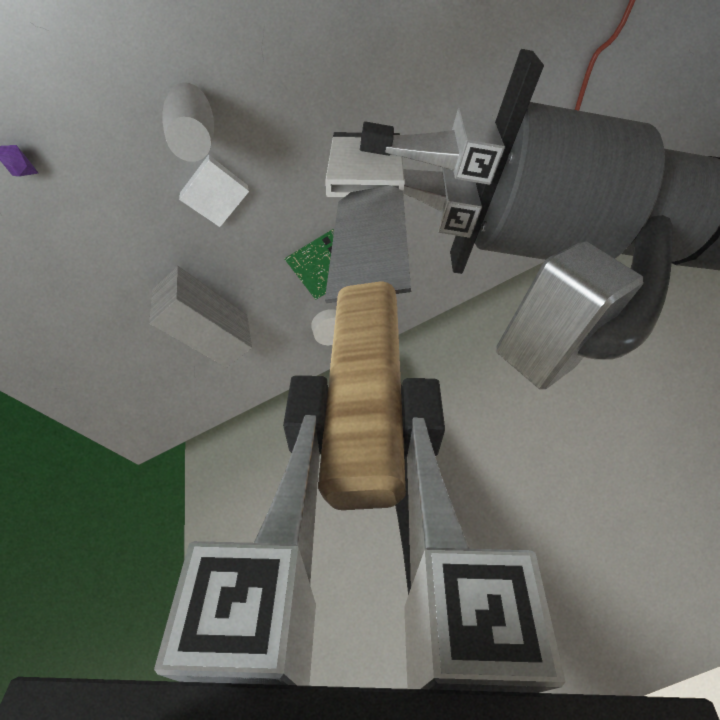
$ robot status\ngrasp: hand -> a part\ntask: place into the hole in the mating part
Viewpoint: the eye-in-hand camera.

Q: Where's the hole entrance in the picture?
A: x=364, y=188

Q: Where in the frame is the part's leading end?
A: x=370, y=189

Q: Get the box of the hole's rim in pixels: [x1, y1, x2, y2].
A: [330, 184, 399, 193]

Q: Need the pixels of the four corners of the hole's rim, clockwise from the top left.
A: x=330, y=184, x=399, y=185, x=398, y=193, x=331, y=192

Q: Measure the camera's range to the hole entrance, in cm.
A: 20.2 cm

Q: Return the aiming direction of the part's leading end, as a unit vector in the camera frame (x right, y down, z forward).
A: [0.03, -0.73, 0.69]

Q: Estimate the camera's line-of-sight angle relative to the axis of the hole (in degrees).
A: 26 deg

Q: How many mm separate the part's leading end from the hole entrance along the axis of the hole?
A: 0 mm

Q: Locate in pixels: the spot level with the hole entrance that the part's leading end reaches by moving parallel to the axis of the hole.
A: x=370, y=189

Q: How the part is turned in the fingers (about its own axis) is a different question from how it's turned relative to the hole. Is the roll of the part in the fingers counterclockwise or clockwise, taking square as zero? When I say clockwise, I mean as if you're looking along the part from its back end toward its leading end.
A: counterclockwise

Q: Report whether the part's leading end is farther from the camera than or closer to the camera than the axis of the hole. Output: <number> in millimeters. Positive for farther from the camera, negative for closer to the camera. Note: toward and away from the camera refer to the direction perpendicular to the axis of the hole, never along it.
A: 0

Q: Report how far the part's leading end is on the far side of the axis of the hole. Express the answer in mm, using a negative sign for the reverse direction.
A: 0

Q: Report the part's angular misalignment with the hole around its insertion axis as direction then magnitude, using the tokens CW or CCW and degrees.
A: CCW 11

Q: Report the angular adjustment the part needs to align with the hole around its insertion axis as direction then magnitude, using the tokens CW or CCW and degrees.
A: CW 11

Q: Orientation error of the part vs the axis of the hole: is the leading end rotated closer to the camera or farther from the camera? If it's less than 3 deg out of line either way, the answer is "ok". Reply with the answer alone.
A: ok

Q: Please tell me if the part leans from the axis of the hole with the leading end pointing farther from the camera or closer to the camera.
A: farther

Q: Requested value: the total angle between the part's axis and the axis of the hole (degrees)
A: 2 deg
